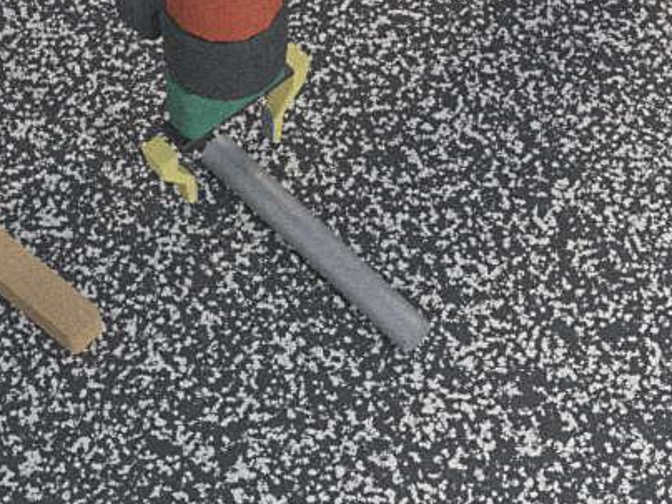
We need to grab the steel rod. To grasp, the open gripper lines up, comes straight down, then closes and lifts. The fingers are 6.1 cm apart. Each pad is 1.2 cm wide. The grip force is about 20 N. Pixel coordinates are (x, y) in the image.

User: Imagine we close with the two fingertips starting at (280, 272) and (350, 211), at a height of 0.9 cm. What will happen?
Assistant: It's held firmly, and lifts cleanly.
